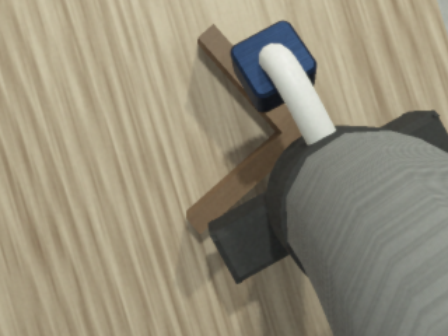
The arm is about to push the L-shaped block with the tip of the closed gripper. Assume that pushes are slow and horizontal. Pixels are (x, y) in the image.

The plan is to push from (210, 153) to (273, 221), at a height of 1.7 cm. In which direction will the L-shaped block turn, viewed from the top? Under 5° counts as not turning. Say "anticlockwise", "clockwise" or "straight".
anticlockwise
